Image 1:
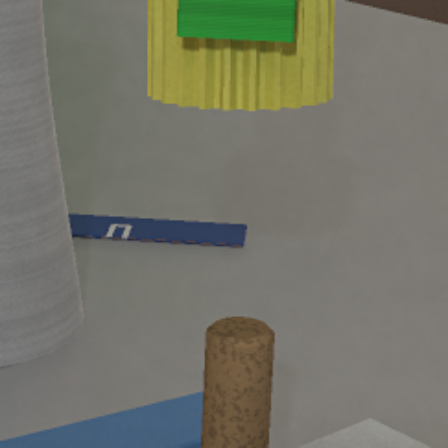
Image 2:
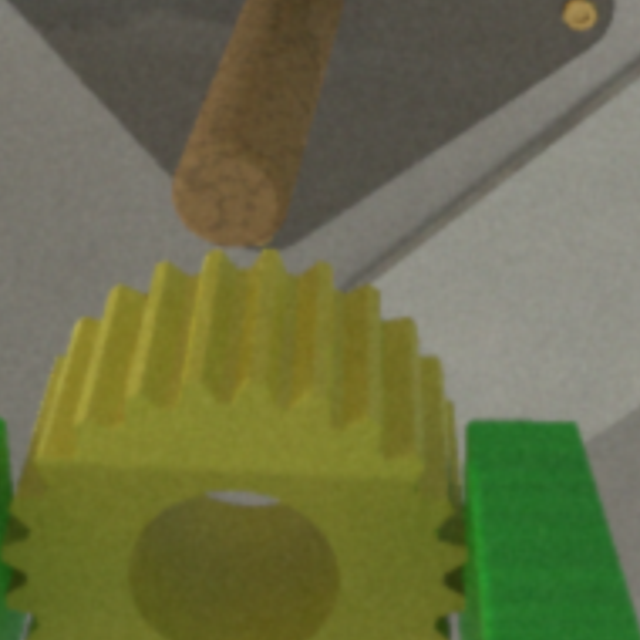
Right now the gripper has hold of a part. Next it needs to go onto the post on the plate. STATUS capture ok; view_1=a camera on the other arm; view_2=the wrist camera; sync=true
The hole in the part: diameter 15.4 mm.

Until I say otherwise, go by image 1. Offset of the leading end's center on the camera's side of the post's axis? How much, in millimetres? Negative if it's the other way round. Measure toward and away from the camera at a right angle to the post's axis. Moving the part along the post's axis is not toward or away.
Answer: -8.8
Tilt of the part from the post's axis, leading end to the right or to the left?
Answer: Right
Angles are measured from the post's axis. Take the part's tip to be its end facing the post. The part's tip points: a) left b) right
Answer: b
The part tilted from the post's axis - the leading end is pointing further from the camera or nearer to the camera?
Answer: Nearer
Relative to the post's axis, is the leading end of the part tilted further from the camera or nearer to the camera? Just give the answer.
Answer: Nearer
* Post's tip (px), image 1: [240, 327]
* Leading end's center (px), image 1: [240, 95]
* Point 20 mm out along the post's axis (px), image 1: [245, 223]
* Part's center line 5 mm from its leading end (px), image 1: [240, 67]
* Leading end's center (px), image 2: [250, 428]
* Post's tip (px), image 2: [228, 201]
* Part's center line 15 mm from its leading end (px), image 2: [237, 545]
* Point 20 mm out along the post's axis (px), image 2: [193, 303]
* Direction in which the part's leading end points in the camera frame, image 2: [0.03, -0.40, 0.92]
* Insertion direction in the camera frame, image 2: [0.12, -0.43, 0.89]
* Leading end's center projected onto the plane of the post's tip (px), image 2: [311, 187]
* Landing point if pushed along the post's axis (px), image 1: [230, 308]
